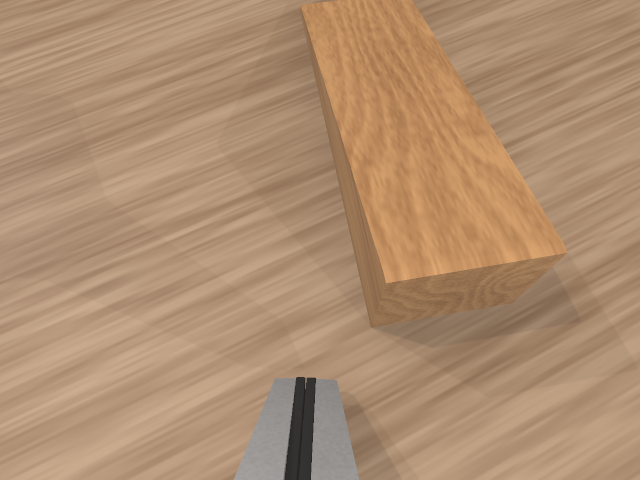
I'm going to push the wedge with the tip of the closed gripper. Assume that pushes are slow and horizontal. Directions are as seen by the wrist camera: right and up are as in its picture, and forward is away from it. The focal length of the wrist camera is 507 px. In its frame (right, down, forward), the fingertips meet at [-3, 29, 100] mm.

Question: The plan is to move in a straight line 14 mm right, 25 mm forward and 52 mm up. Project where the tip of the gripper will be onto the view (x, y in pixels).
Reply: [365, 146]

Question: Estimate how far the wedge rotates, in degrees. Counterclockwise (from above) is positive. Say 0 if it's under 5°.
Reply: 0

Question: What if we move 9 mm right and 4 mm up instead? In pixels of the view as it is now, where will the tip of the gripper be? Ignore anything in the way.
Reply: [352, 366]
